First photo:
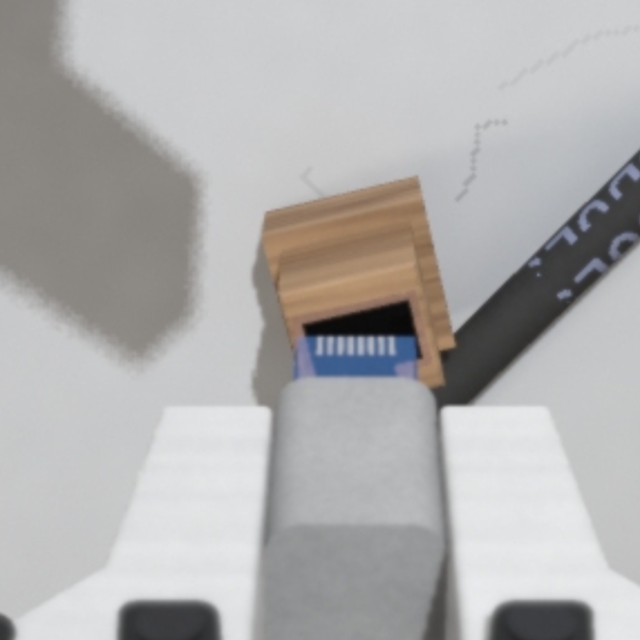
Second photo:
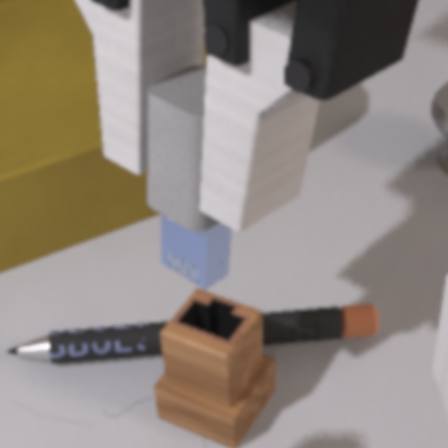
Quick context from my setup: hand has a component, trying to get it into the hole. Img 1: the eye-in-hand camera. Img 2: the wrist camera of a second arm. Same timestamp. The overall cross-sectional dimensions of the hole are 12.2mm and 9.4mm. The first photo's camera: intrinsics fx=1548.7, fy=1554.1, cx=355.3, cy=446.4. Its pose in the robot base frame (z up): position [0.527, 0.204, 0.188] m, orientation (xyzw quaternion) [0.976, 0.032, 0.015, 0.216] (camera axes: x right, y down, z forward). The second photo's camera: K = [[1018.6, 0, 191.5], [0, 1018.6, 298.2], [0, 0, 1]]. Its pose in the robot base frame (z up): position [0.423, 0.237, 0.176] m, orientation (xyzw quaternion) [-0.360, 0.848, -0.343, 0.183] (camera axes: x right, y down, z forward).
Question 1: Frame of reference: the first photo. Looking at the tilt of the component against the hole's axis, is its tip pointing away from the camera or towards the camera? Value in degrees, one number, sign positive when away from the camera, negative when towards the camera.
-7.1
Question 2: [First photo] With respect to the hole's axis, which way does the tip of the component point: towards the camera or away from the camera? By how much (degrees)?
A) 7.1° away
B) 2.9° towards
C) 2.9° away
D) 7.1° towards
D
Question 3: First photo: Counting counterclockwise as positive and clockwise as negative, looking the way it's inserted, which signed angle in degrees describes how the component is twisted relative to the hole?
-13.3°
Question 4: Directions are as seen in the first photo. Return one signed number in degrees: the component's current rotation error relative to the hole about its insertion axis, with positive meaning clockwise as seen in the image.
13.3
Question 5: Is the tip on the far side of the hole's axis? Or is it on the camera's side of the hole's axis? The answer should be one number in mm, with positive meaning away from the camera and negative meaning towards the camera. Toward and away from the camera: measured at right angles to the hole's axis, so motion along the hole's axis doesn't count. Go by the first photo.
-4.5
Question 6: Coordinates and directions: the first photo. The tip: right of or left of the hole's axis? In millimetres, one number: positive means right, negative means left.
-0.8
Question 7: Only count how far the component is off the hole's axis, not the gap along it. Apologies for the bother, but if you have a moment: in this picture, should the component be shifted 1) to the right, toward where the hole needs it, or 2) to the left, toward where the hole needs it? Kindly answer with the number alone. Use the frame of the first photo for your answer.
1
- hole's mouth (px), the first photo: [362, 341]
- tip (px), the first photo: [355, 364]
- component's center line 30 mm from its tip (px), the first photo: [355, 540]
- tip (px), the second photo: [194, 269]
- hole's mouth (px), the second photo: [211, 320]
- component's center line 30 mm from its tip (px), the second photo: [200, 132]
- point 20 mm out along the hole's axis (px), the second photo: [205, 247]
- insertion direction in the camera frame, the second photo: [0.06, 0.71, 0.70]
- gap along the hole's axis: 18.0 mm
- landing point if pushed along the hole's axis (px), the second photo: [199, 334]
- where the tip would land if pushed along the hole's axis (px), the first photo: [353, 303]
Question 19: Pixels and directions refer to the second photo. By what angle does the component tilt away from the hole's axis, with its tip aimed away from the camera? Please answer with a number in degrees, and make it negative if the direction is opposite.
-4.3
